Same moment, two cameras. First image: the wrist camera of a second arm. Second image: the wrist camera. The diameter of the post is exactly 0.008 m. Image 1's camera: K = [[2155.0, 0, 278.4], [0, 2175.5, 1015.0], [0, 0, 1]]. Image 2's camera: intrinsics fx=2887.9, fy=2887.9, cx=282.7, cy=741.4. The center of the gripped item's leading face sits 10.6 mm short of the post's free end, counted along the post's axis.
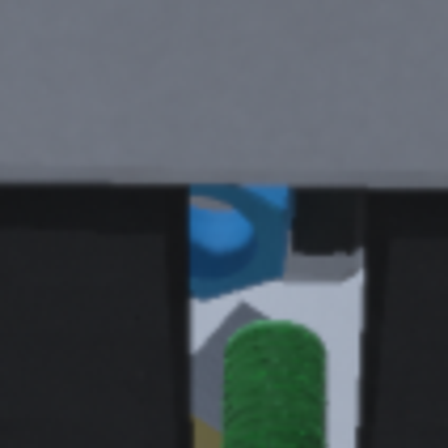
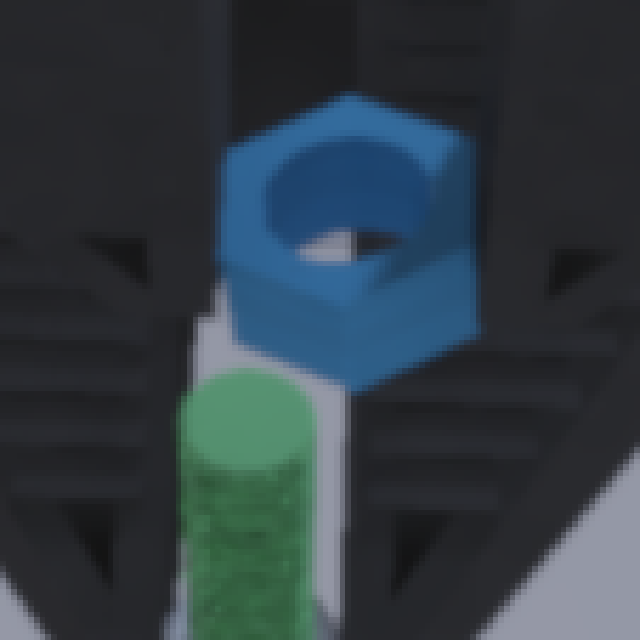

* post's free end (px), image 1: (275, 353)
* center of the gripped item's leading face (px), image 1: (200, 238)
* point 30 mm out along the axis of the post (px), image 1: (279, 58)
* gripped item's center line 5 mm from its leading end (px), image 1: (209, 187)
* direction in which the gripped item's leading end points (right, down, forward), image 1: [-0.12, 0.92, -0.38]
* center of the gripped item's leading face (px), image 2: (358, 290)
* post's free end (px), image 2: (247, 419)
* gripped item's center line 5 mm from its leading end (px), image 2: (349, 223)
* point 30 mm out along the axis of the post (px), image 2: (242, 19)
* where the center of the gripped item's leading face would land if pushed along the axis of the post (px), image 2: (353, 416)
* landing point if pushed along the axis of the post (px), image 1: (196, 348)
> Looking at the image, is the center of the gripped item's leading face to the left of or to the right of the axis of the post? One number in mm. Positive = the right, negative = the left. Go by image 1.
-6
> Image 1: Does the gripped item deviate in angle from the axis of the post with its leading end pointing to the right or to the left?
left
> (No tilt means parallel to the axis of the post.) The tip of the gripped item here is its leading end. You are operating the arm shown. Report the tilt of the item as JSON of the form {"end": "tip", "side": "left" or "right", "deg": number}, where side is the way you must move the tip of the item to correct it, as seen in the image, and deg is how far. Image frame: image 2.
{"end": "tip", "side": "left", "deg": 6}
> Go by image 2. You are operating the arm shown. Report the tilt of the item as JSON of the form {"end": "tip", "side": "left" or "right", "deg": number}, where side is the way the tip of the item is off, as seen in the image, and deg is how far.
{"end": "tip", "side": "right", "deg": 6}
